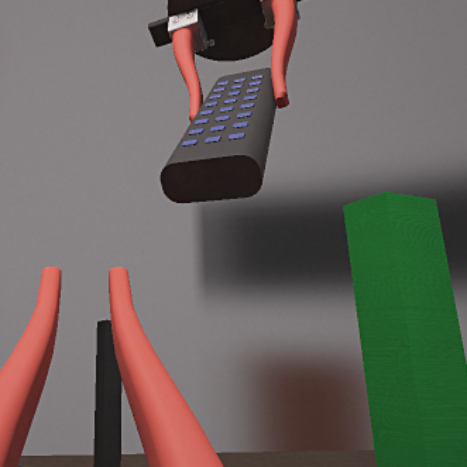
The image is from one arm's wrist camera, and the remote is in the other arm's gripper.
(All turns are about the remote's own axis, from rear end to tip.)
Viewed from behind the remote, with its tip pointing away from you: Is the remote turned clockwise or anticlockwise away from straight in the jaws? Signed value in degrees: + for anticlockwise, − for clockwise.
5

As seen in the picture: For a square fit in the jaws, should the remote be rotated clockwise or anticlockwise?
anticlockwise
